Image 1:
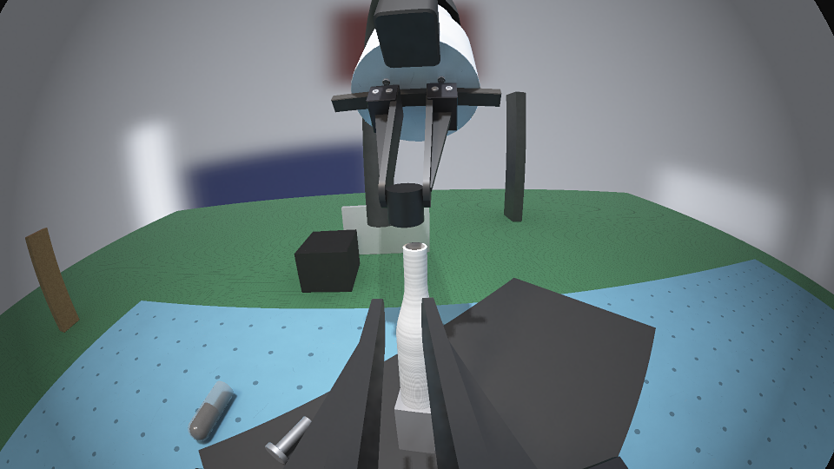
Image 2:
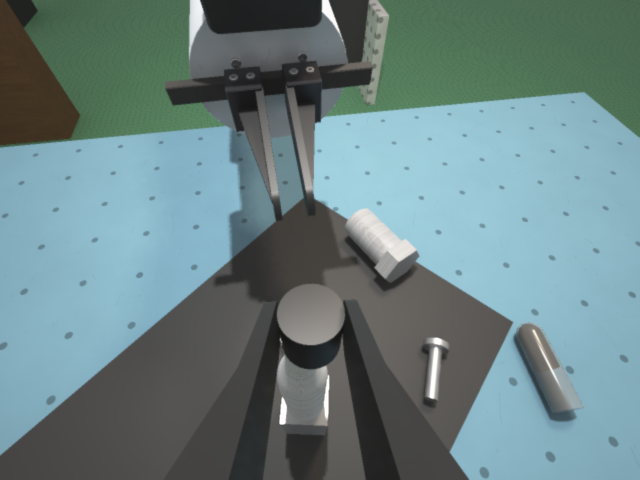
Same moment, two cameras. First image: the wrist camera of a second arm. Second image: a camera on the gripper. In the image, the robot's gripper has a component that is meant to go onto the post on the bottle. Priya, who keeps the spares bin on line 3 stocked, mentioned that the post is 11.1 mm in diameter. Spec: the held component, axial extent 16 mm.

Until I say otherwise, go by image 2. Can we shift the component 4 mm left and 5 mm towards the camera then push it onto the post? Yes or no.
No. That move goes the wrong way. Swing the component's upper end 5.1 degrees towards the camera, pivoting on its leading end. Shift the component 4 mm left and 5 mm away from the camera. Then push it straight on.
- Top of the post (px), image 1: [414, 246]
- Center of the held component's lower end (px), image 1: [406, 221]
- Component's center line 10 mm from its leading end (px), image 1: [405, 200]
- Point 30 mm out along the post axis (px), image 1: [413, 180]
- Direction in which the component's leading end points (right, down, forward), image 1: [0.05, 0.90, 0.43]
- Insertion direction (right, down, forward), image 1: [0.03, 0.94, 0.35]
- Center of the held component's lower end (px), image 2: [311, 340]
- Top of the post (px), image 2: [297, 336]
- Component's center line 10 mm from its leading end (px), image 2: [311, 323]
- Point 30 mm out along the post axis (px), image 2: [292, 293]
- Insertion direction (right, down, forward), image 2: [-0.01, 0.59, 0.81]
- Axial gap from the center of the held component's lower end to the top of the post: 11 mm
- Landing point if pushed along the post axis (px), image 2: [311, 351]
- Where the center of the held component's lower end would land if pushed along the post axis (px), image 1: [407, 242]
